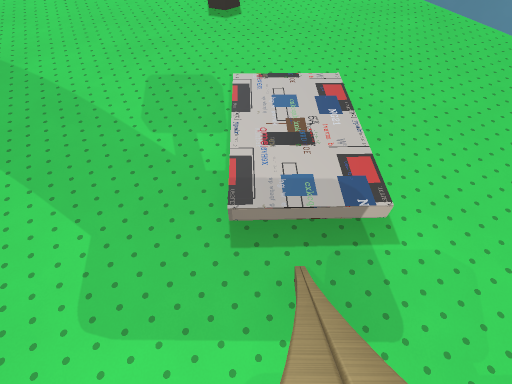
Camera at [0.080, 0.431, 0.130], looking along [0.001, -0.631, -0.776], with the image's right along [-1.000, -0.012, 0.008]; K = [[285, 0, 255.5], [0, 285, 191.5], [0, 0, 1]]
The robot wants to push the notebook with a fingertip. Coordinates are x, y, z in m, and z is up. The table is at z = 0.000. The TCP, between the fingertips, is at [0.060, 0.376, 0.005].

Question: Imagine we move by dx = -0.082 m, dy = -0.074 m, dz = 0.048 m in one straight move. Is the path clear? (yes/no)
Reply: yes
